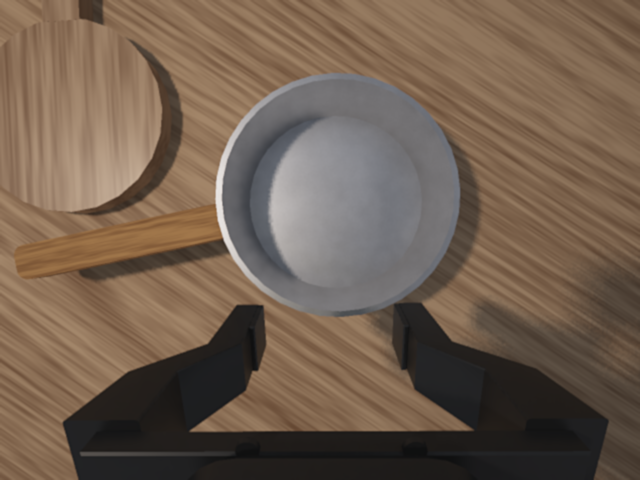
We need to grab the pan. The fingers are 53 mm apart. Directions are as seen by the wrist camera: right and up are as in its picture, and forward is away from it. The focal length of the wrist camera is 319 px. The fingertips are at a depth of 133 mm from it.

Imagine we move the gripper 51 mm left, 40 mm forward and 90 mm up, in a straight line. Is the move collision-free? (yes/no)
yes

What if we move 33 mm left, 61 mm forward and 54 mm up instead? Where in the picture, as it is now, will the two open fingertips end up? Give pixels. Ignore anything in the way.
[227, 209] and [314, 208]

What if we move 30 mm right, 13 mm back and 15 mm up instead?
[338, 293] and [479, 291]

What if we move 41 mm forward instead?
[278, 304] and [375, 303]
